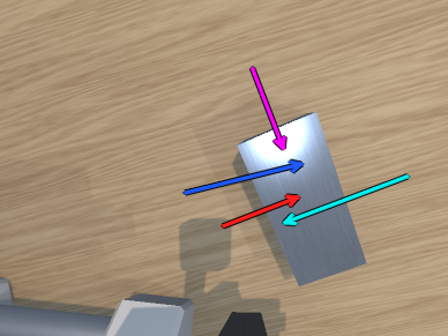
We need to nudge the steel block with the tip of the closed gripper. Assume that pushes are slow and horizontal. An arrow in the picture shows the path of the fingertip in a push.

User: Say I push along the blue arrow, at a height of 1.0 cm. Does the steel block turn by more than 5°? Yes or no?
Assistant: Yes
